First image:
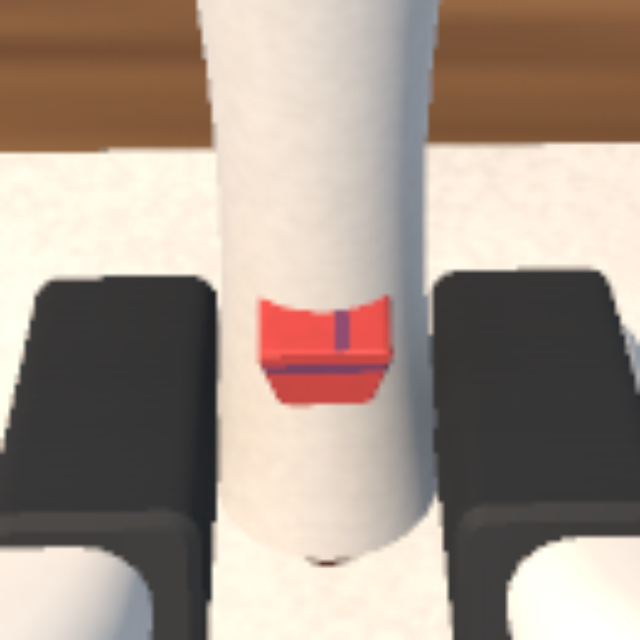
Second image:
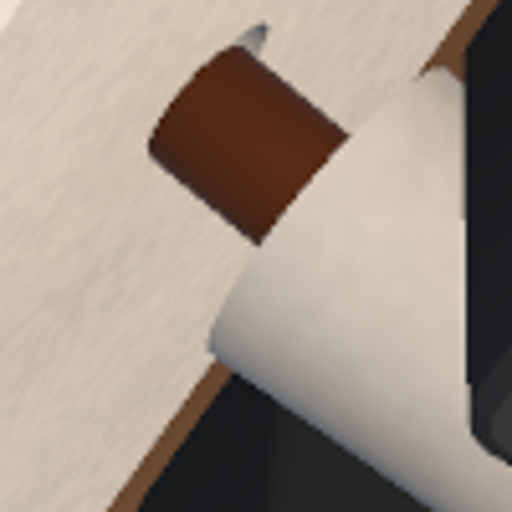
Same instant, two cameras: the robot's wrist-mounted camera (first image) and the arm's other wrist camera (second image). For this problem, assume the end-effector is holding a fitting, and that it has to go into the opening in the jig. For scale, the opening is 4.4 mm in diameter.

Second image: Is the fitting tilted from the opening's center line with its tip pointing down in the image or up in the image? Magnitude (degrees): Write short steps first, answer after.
Tip at [193, 99]
10 mm back along its center line: [472, 331]
If it were straight, that would be at [472, 331]
The difference has a component of 0.0 px up in the image
At about 36.95 px/mm, that's 0.0 / 36.95 = 0.0 mm
Its tail end leans asin(0.0 / 10) = 0° that way
Answer: 0 deg
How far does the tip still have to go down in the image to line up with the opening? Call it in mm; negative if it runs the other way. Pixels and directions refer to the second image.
-0.7
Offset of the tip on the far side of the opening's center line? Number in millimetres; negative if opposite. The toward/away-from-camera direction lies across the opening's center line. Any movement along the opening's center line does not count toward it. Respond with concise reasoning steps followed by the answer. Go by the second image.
The second image: tip at [193, 99], opening at [215, 85]
The first image: tip at [328, 531], opening at [328, 499]
Let g be the gap along the axis, d the offset away from the second image's camera, and s the offset downward in the second image
s ≈ 0.7 mm
In the second image it looks -0.2 mm out along the axis: 0.98 g + 0.22 d = -0.2
In the first image it looks -1.4 mm out along the axis: 0.59 g + 0.75 d - 0.3 s = -1.4
Solving: g = 0.2 mm, d = -1.7 mm
Answer: -1.7
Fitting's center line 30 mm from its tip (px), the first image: [319, 43]
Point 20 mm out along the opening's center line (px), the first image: [322, 199]
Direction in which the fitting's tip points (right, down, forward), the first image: [0.00, 0.61, 0.79]
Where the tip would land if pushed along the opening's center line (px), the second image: [189, 95]
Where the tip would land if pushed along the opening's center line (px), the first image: [328, 533]
